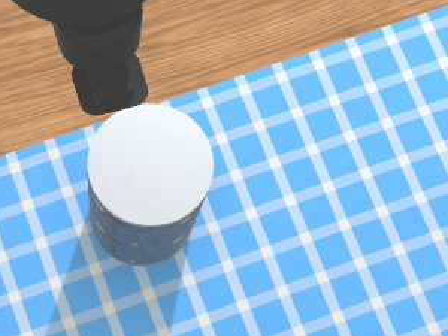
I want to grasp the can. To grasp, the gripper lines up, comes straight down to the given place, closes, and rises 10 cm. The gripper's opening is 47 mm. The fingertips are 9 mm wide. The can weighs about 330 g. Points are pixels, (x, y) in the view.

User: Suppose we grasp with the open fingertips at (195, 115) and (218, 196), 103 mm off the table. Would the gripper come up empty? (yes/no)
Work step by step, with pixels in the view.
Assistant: Way in: clear.
The fingers overlap it by 19 mm from their tips.
They meet a corner or a slope.
That's too steep for friction to hold.
Answer: yes
